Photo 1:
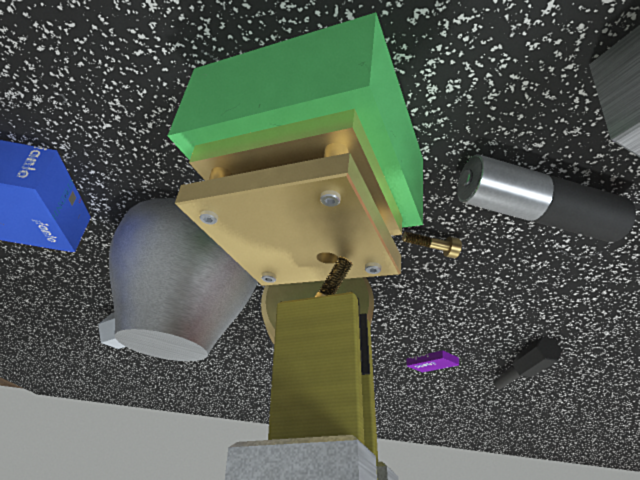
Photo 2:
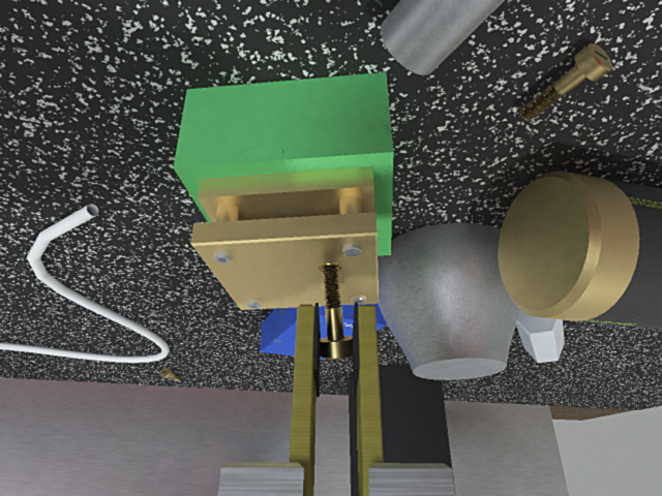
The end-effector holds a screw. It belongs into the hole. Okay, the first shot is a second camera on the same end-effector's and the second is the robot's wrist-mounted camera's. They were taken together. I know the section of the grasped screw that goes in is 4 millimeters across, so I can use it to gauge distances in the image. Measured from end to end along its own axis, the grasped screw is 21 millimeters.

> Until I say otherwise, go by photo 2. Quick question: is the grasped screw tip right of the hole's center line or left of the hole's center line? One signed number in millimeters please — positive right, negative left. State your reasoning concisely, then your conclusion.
Tip at x=329, y=263, hole at x=329, y=268
Gap along the axis ≈ 1.0 mm
Pushed straight in, it lands at x=329, y=259
Its miss has a component of 0.1 px right
Scale that way ≈ 4.3 px/mm
Offset = 0.1 / 4.3 = 0.0 mm
=> 0.0

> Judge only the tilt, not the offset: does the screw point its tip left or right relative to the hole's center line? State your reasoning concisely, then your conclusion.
Tip at x=329, y=263
20 mm back along its center line: x=336, y=351
If it were straight, that would be at x=330, y=349
The difference has a component of 6.4 px right
At about 4.6 px/mm, that's 6.4 / 4.6 = 1.4 mm
Its tail end leans asin(1.4 / 20) = 4° that way, so its tip points left
=> left

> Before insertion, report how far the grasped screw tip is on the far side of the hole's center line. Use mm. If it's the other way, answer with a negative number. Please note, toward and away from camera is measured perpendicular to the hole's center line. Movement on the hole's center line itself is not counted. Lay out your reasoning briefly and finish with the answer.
Photo 2: tip at x=329, y=263, hole at x=329, y=268
Photo 1: tip at x=346, y=260, hole at x=327, y=258
Let g be the gap along the axis, d the offset away from photo 2's camera, and s the offset to the right in photo 2
s ≈ 0.0 mm
In photo 2 it looks -1.2 mm out along the axis: 0.9 g + 0.43 d = -1.2
In photo 1 it looks 4.5 mm across the axis (right is positive): -0.94 d + 0.34 s = 4.5
Solving: g = 1.0 mm, d = -4.8 mm
=> -4.8

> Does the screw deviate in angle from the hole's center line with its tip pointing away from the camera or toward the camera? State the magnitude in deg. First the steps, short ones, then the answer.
If it were straight, the screw would be seen about 64° from end-on
It's seen about 91° from end-on
Its tail end leans 91 - 64 = 27° away from the camera, so its tip points toward the camera
=> toward, 27°

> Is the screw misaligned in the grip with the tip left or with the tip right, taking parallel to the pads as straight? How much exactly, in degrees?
left, 5°

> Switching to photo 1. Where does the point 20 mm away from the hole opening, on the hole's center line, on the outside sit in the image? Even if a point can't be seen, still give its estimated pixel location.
x=317, y=336

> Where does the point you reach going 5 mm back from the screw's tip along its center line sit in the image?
x=335, y=278

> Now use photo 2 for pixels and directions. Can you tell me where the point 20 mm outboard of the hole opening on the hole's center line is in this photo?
x=330, y=351

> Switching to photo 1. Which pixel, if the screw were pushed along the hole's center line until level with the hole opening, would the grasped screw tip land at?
x=346, y=257

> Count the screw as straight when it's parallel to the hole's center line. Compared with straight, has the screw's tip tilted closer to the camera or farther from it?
Closer to the camera.

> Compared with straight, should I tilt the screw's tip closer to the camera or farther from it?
Farther from the camera.

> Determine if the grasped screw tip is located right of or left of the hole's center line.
right
